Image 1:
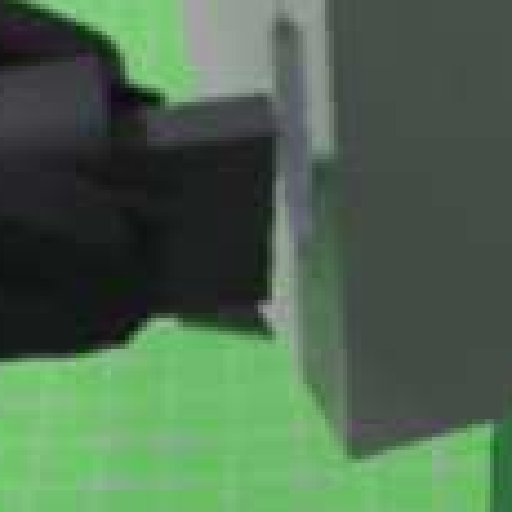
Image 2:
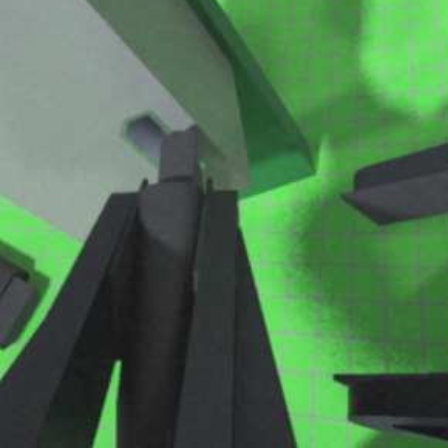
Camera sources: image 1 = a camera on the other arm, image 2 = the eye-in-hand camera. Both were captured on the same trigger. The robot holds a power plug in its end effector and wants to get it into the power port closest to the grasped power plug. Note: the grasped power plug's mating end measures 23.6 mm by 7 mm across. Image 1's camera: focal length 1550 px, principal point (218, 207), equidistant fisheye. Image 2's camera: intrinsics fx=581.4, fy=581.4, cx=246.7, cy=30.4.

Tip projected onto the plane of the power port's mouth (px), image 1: (312, 180)
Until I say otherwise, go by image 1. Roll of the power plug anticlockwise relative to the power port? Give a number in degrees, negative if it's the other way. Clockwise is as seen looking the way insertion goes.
-21
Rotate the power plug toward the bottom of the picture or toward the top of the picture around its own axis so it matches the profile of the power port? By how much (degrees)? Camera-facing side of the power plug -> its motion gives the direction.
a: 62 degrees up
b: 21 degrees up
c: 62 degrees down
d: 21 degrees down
b
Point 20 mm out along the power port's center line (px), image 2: (165, 236)
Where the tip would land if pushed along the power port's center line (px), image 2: (181, 144)
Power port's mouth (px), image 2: (160, 147)
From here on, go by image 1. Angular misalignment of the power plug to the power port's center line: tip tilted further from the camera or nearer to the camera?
Nearer
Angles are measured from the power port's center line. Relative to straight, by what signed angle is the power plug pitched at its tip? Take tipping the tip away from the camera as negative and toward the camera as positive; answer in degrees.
+6°
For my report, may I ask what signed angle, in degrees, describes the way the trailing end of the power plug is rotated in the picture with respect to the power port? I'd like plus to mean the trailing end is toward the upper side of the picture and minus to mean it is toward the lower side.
+6°
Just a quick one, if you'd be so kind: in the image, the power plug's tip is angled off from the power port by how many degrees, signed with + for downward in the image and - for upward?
+6°
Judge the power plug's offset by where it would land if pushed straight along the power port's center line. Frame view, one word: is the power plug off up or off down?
down
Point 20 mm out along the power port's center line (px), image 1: (67, 193)
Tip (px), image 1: (268, 190)
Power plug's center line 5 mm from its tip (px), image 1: (208, 198)
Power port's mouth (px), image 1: (293, 141)
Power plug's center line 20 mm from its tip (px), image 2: (176, 254)
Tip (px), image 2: (183, 159)
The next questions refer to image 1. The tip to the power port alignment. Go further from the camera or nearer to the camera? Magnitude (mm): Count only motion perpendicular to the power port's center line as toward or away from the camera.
Further, 3.0 mm
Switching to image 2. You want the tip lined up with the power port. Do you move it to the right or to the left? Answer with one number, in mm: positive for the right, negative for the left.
-4.6
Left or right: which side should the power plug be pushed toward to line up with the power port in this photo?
left
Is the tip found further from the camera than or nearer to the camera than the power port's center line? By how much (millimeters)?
Nearer, 0.5 mm
